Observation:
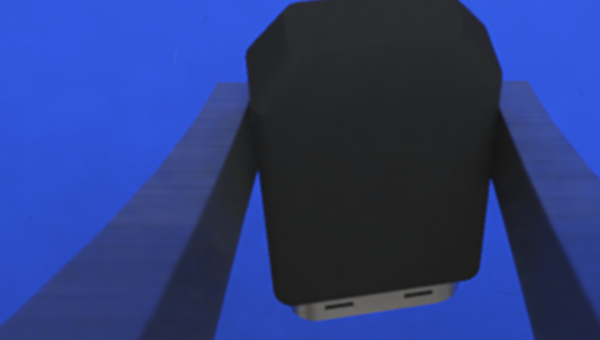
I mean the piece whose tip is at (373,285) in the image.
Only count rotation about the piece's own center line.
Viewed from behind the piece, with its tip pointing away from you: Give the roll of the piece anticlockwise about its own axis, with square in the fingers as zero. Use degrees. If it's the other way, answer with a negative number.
9
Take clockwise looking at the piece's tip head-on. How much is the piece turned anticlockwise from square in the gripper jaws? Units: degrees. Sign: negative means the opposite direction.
-9
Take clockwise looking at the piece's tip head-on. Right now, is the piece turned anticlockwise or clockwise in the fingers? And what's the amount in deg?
9° clockwise
